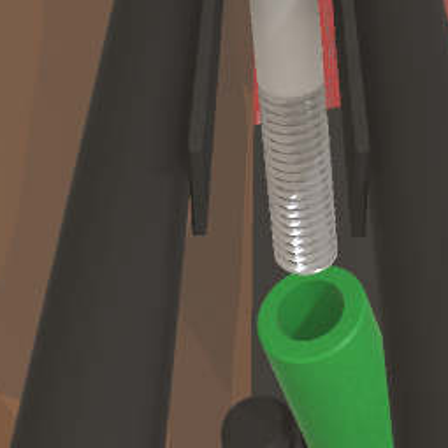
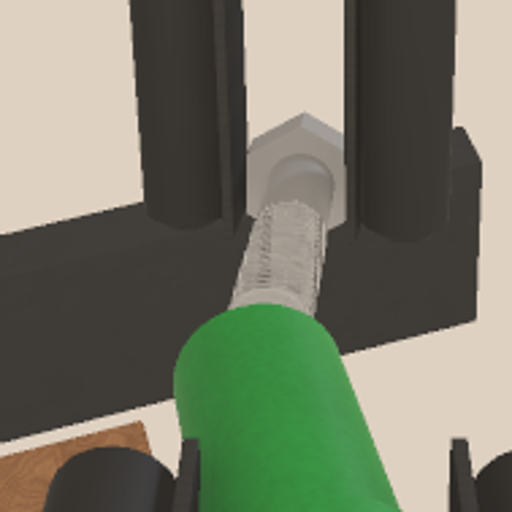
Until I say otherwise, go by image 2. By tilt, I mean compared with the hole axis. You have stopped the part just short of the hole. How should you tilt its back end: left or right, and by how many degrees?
Left, 12°
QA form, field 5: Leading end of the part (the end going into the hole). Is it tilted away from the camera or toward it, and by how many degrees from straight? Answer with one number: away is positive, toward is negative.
-8°
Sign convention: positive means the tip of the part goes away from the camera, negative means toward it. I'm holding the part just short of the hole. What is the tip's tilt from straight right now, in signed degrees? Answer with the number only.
-8
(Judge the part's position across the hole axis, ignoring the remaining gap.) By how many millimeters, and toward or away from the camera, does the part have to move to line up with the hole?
0.7 mm toward the camera.
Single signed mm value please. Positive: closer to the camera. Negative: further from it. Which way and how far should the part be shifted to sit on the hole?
0.7
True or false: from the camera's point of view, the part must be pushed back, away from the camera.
False
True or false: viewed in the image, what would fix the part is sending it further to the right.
False
